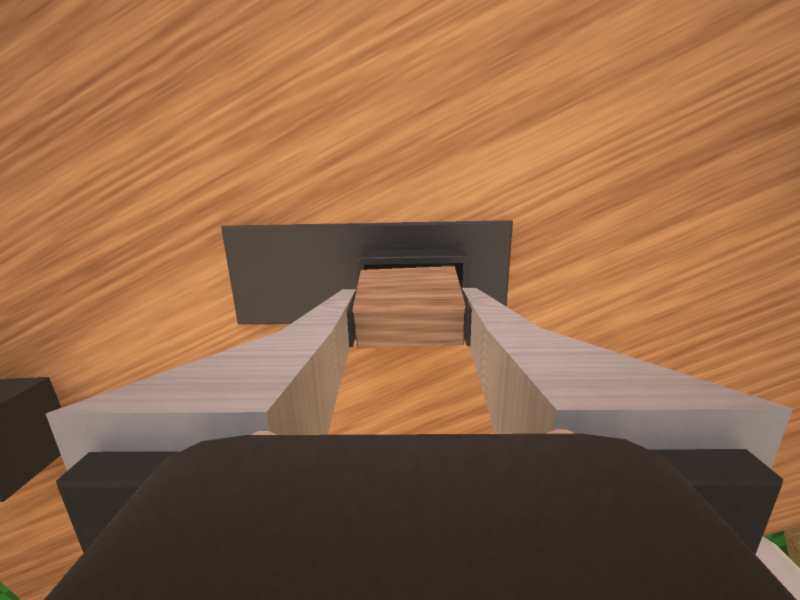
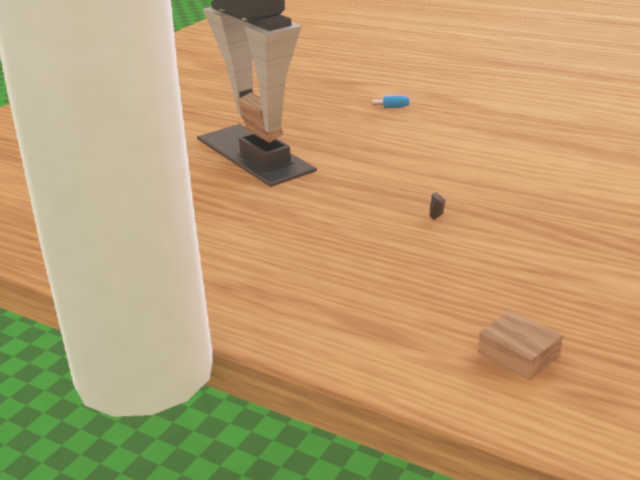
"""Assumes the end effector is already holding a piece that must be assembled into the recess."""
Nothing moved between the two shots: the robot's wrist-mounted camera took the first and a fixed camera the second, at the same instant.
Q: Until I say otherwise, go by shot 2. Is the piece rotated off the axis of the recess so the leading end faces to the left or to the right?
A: Right
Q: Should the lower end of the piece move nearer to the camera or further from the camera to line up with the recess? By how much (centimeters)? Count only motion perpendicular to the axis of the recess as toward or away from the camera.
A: Nearer, 0.32 cm
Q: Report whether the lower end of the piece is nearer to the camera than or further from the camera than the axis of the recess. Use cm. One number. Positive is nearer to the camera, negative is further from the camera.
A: -0.32
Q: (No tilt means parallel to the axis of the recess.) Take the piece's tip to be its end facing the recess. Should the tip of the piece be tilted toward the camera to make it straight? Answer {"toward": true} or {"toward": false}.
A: {"toward": true}
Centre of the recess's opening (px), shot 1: [413, 286]
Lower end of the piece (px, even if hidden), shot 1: [408, 284]
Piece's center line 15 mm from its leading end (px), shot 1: [408, 305]
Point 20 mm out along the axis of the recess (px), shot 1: [414, 303]
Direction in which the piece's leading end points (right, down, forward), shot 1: [0.00, -0.51, 0.86]
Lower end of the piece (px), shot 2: [264, 132]
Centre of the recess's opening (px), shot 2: [263, 141]
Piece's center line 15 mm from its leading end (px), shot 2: [260, 116]
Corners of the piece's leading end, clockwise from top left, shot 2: [247, 130], [260, 122], [282, 134], [269, 142]
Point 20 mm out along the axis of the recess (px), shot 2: [261, 118]
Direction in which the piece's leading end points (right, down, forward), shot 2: [0.21, 0.77, 0.60]
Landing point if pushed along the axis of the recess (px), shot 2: [265, 139]
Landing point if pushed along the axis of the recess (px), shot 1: [408, 280]
